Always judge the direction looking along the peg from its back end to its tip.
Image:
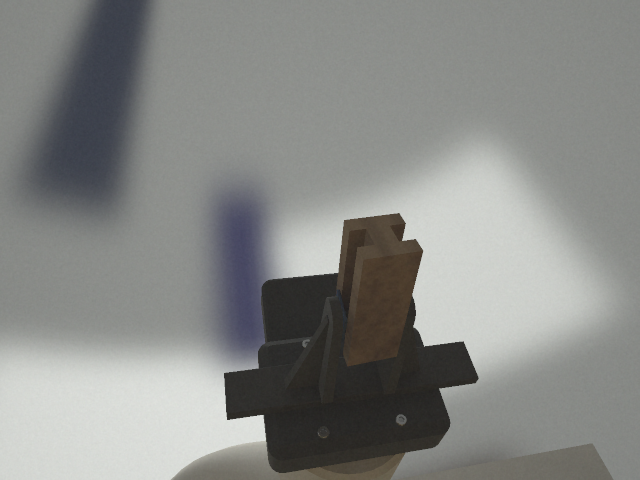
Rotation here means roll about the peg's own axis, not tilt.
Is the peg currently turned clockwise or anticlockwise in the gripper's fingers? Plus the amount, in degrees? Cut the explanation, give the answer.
clockwise, 5°
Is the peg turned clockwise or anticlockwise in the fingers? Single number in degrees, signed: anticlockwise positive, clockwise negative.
-5
